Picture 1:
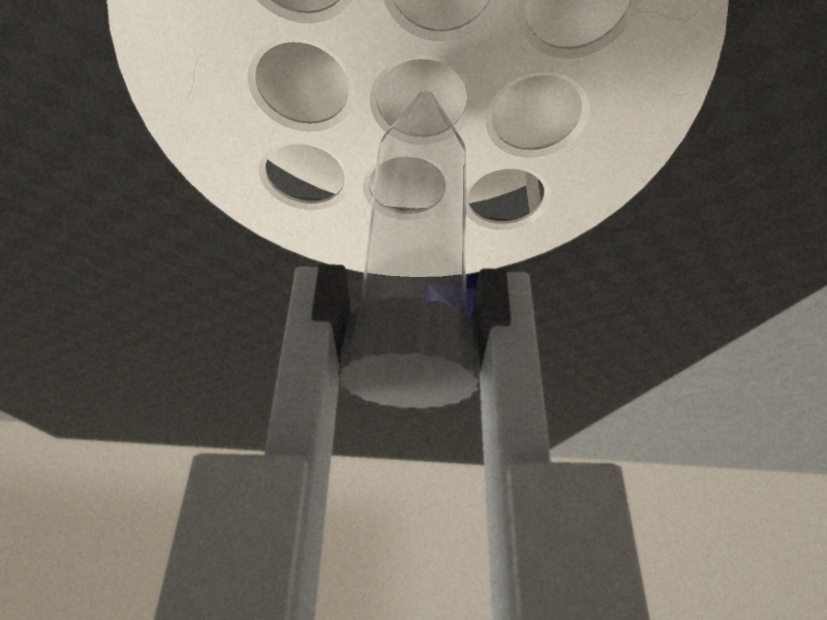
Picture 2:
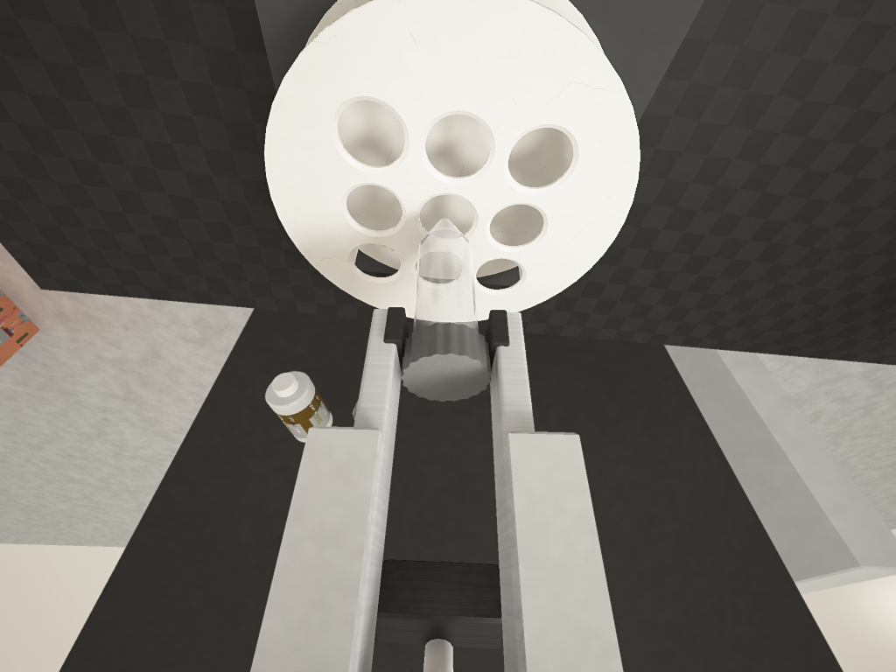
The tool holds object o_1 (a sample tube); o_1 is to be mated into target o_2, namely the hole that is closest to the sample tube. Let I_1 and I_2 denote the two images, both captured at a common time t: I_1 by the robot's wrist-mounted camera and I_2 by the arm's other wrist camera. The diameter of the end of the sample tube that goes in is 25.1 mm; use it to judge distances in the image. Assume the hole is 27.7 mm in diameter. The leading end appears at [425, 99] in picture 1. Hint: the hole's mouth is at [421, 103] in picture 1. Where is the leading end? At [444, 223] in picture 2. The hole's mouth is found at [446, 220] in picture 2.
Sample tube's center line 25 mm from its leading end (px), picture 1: [421, 160]
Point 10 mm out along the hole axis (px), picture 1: [421, 124]
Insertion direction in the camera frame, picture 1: [0.02, -0.83, 0.56]
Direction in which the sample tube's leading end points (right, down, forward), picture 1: [0.05, -0.87, 0.50]
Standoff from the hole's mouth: 0.4 mm
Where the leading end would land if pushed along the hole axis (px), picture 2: [444, 223]
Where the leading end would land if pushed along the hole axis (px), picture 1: [425, 98]

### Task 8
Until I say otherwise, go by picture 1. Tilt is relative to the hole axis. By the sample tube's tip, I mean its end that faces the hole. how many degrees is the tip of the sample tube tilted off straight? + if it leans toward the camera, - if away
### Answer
+4°

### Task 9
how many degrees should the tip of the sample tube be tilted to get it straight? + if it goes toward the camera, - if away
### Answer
-4°

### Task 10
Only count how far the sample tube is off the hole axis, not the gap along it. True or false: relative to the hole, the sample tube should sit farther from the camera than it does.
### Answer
True

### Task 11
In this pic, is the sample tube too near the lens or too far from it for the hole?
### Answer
Too near

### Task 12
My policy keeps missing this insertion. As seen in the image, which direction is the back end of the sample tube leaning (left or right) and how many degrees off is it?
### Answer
Left, 2 degrees

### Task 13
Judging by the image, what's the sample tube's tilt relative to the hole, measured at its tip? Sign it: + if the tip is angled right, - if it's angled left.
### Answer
2°

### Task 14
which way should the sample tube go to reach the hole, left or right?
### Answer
left
